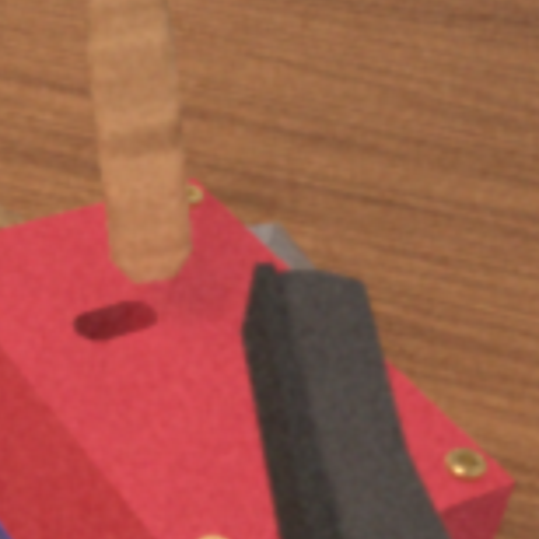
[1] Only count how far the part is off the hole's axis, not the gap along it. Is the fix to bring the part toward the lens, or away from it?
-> Away from the lens, 2.6 mm.

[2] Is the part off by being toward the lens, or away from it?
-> Toward the lens, 2.6 mm.

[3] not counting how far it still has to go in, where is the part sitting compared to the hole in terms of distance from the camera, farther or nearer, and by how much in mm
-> nearer, 2.6 mm

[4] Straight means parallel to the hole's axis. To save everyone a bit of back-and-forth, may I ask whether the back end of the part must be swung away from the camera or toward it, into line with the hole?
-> Toward

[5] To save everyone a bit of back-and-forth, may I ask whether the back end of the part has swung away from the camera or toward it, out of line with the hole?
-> Away

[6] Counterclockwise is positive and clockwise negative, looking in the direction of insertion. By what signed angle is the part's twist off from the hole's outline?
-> -24°

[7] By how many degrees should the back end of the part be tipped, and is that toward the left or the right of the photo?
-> 13°, toward the right.

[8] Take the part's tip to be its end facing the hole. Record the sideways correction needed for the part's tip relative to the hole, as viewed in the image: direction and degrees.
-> Left, 13°

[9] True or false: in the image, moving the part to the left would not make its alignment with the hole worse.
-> True
